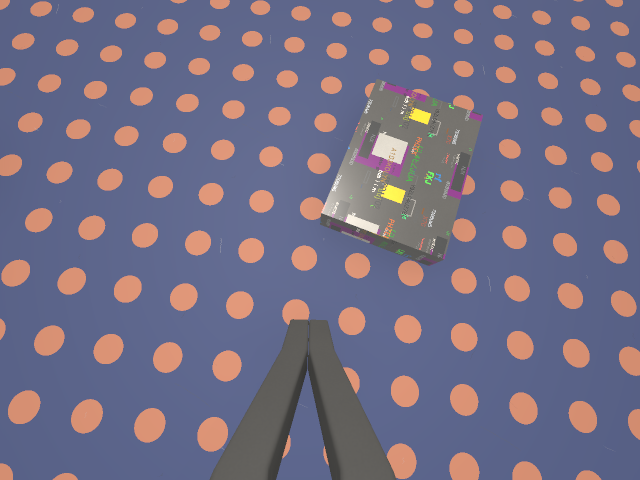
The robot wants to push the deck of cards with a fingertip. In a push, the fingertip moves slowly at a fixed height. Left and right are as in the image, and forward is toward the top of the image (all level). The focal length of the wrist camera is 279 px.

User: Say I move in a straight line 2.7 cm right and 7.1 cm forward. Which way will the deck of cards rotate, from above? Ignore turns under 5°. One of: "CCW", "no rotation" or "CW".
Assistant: CW

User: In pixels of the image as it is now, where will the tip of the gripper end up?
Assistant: (357, 197)

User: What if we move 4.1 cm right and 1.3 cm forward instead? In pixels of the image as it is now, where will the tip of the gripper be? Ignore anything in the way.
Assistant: (390, 302)
